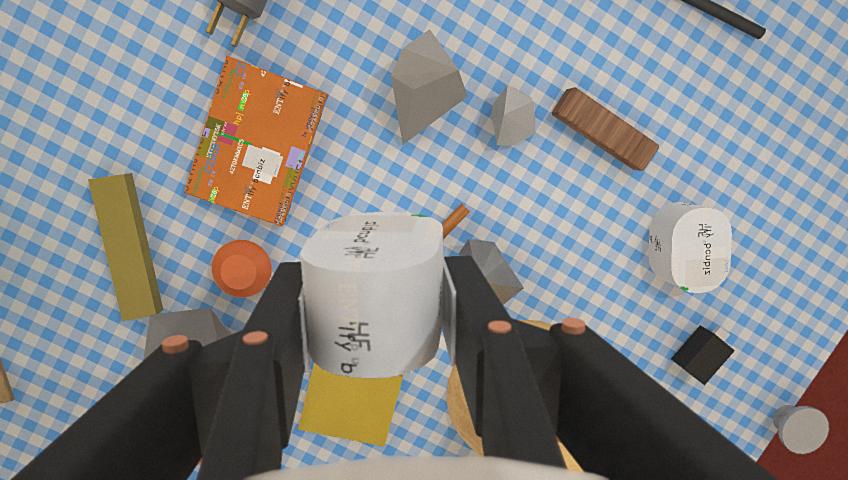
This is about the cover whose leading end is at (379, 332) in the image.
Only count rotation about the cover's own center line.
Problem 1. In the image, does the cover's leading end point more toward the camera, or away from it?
away

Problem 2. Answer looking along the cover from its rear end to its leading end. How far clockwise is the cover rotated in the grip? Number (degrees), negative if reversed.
+11

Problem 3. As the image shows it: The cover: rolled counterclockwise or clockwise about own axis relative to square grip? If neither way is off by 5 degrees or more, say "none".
clockwise

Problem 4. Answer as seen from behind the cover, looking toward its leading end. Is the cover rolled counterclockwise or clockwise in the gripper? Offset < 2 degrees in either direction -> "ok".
clockwise
